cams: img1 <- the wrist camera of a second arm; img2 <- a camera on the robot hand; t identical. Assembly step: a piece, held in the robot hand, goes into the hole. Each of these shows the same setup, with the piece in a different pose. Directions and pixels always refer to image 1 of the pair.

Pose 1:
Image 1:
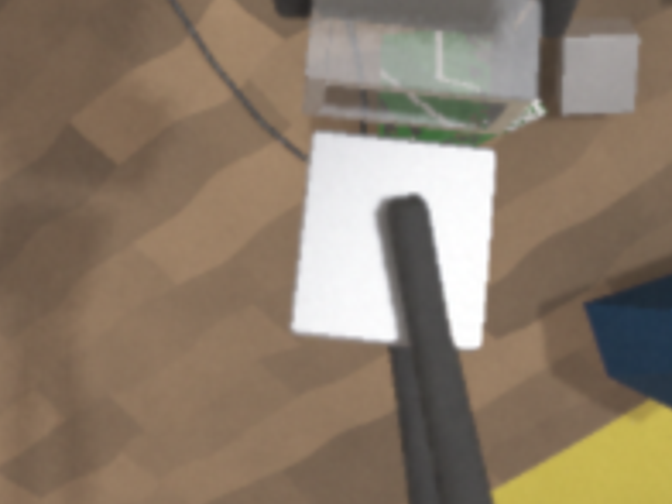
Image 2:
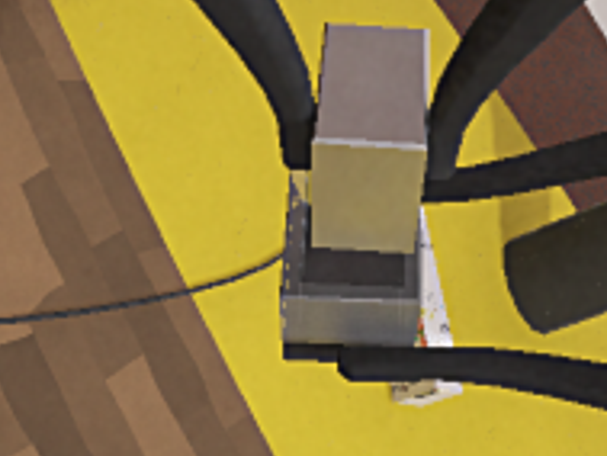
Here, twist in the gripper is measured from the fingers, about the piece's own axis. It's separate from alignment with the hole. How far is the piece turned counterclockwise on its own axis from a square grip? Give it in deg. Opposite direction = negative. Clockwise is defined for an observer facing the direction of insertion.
0

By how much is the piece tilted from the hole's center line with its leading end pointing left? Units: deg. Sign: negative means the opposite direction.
0

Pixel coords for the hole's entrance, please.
(411, 108)

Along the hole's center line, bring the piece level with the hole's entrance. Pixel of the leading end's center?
(401, 104)

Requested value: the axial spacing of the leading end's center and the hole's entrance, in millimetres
6.6 mm

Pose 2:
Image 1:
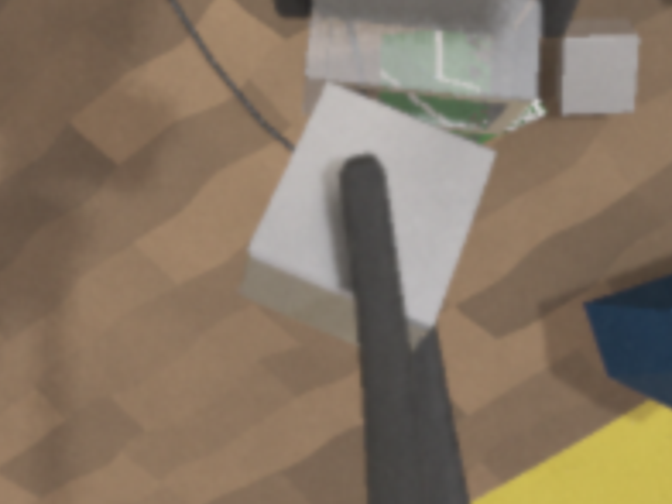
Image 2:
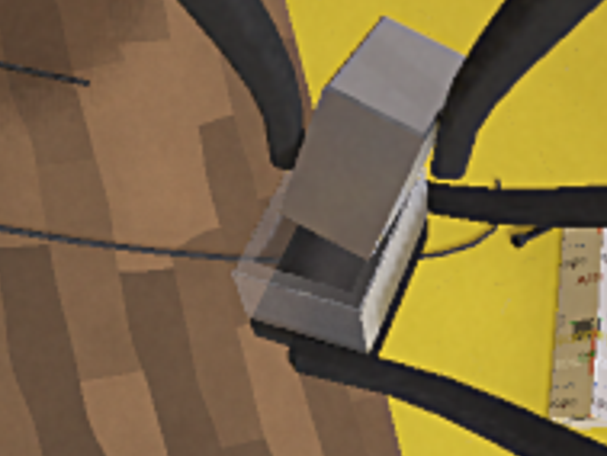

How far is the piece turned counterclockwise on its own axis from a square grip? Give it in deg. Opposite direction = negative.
-20

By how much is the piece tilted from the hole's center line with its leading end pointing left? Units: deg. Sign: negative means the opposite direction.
-15

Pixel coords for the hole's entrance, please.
(411, 108)

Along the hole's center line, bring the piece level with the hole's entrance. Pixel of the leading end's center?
(404, 101)

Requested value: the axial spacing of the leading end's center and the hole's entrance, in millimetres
5.8 mm
